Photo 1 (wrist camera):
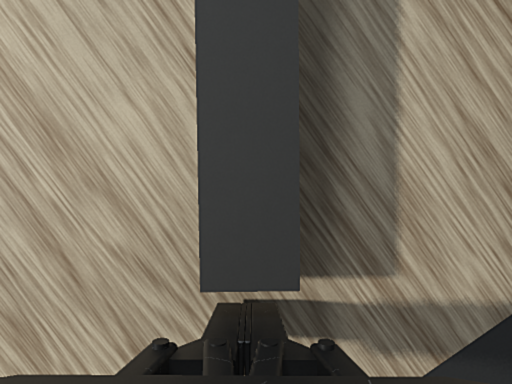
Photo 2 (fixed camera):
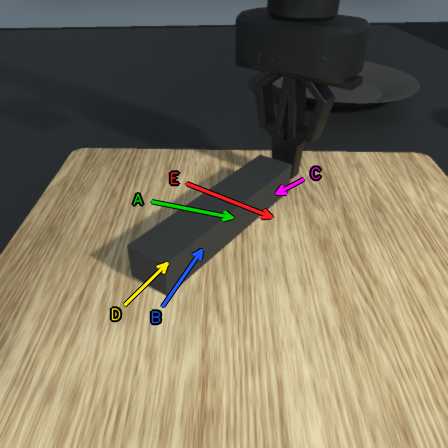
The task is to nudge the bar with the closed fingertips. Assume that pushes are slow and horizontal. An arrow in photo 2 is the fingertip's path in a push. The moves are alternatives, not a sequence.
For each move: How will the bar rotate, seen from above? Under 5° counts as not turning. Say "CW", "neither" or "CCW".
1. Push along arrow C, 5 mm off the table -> neither
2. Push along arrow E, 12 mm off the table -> CW
